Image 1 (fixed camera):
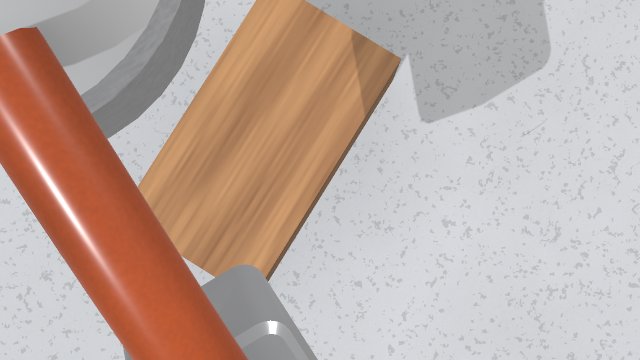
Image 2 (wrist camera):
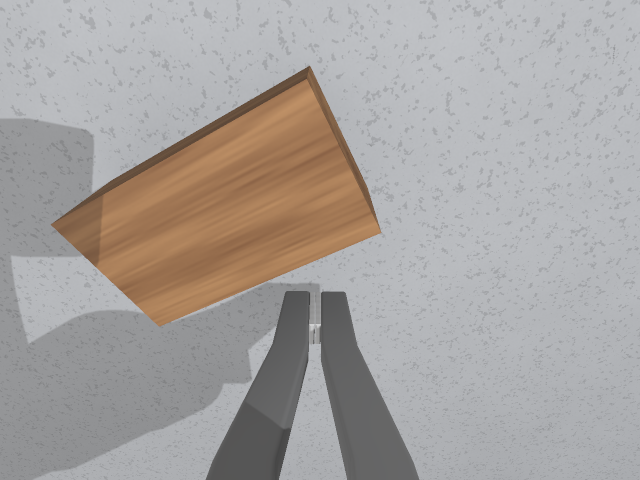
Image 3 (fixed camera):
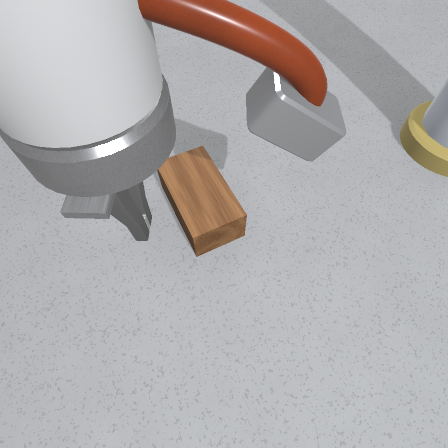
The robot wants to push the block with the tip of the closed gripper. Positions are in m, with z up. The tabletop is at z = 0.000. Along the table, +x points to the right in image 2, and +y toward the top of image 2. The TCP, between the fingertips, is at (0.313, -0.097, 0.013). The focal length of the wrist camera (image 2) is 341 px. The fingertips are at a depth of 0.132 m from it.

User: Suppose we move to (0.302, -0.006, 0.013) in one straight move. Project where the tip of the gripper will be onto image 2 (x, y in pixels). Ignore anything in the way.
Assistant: (267, 23)

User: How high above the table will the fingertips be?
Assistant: 0.013 m

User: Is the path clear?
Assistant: No.
